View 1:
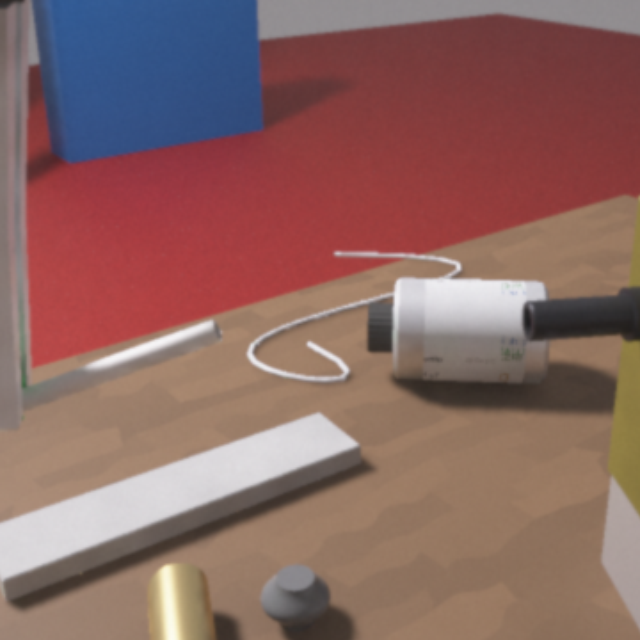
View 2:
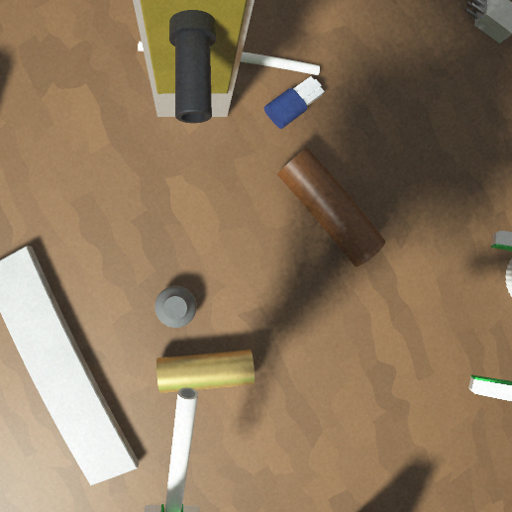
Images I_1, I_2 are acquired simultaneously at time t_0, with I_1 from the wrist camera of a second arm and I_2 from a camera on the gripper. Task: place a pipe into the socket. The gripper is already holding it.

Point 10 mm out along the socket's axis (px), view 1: [491, 323]
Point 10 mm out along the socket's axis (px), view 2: [193, 148]
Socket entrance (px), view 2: [193, 117]
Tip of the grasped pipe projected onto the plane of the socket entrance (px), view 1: [525, 310]
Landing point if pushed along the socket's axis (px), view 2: [187, 114]
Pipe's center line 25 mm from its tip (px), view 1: [129, 362]
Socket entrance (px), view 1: [527, 321]
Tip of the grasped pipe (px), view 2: [188, 393]
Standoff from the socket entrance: 83 mm
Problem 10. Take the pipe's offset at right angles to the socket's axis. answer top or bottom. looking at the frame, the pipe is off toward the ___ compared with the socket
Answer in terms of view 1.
top
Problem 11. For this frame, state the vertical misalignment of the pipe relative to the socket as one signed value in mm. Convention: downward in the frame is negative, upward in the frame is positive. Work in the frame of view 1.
+3 mm
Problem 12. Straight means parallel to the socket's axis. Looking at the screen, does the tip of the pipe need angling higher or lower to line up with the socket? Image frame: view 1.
Lower
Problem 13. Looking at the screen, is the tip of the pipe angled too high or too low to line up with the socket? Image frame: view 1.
Too high
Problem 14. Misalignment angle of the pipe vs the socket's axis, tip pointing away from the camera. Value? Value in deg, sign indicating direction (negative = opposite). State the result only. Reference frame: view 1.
-14
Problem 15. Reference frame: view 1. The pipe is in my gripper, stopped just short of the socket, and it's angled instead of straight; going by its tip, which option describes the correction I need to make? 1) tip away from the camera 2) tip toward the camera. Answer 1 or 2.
1
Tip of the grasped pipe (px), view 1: [217, 330]
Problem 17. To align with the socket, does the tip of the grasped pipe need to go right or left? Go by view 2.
Right
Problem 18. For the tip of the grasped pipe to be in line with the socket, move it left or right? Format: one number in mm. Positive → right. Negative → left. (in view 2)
2
